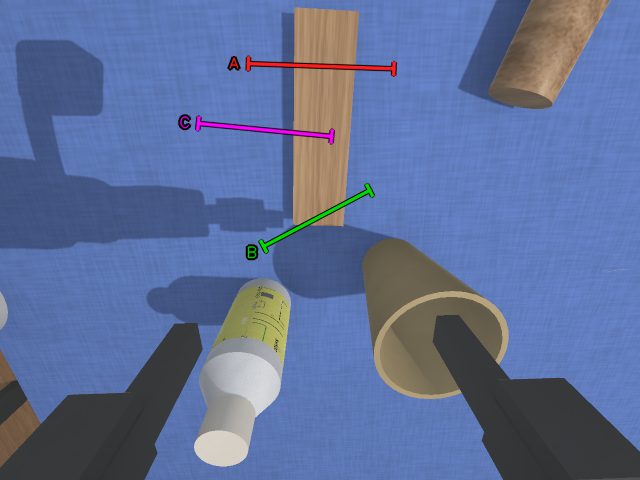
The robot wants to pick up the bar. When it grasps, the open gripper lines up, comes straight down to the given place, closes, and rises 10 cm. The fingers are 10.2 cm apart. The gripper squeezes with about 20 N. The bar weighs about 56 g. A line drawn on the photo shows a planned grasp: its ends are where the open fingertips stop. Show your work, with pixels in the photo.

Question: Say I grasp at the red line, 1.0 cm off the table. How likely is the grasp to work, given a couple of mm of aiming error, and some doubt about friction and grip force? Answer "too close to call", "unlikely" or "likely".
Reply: Open fingertips: [248, 63] and [393, 68]
Way in: clear.
The fingers overlap it by 0.5 cm from their tips.
Width at the pads: 4.0 cm
Once gripped, the pads press on it head-on.
Weight: about 56 g
Center of mass: [321, 130], 4.2 cm horizontally from the middle of where it's gripped
The pads can hold that.
Answer: likely
